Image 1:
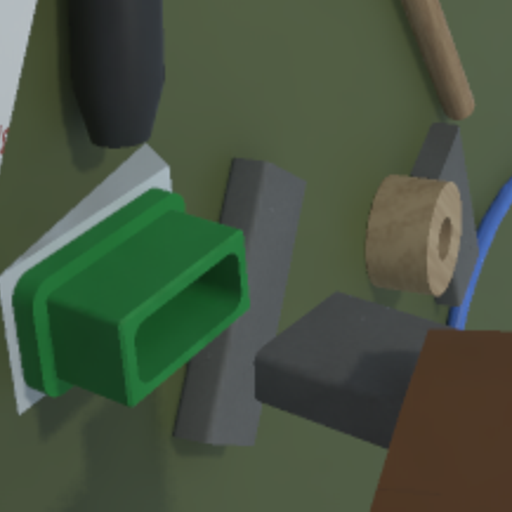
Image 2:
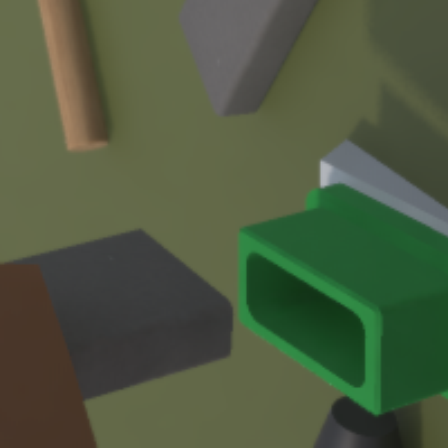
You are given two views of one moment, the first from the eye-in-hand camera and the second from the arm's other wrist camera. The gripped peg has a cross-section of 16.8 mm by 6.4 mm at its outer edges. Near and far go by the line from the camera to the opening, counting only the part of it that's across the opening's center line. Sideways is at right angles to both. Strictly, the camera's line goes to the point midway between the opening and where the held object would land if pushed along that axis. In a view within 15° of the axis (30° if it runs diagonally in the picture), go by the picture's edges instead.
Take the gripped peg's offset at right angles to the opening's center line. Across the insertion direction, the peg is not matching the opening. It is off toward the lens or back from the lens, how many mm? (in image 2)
Back from the lens, 2.5 mm.
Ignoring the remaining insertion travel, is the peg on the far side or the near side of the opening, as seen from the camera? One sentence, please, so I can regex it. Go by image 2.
It is on the far side.
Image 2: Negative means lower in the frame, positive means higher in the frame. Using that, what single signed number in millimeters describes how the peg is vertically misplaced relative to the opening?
+5.7 mm
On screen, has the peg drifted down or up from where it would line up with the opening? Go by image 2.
Up
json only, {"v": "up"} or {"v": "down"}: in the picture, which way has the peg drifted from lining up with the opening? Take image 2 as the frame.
{"v": "up"}
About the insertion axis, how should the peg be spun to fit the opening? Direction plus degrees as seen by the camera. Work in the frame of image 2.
CCW 5°
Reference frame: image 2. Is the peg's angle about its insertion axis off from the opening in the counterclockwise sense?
No.
